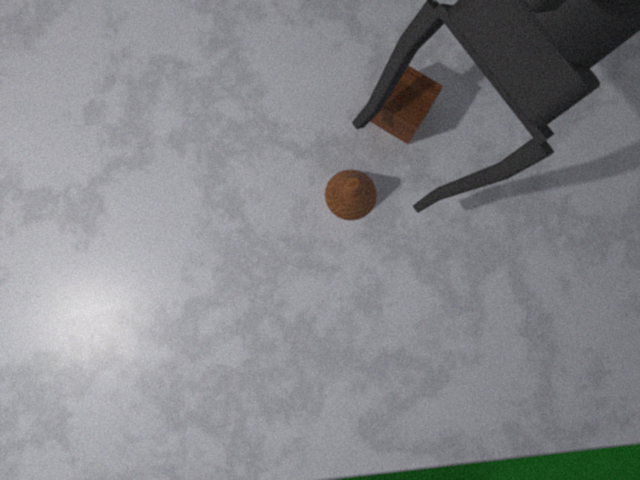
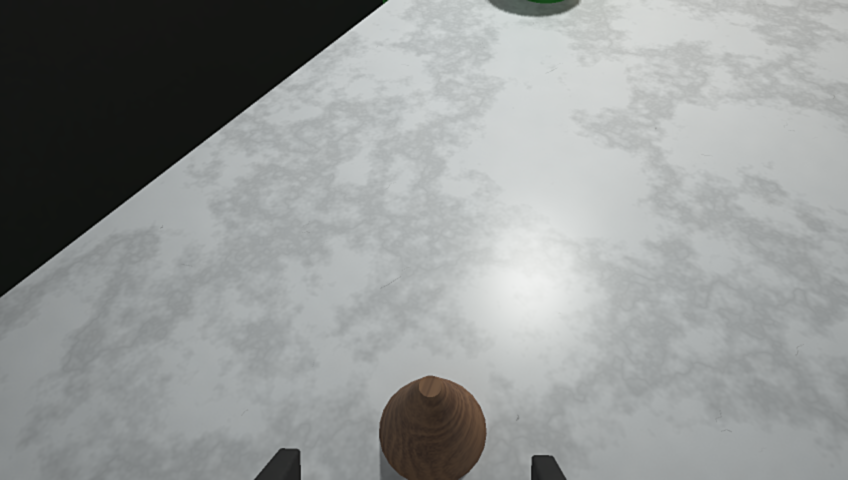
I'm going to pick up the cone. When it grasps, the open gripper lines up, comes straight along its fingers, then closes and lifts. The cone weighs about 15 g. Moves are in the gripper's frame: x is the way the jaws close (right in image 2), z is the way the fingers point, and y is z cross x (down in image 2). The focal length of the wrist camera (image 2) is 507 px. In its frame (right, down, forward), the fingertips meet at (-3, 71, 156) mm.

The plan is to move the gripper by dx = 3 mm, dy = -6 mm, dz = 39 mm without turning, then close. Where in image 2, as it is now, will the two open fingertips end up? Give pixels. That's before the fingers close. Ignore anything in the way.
(338, 397) and (523, 401)

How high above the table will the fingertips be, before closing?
19 mm

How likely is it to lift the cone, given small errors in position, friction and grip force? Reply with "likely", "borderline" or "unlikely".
likely
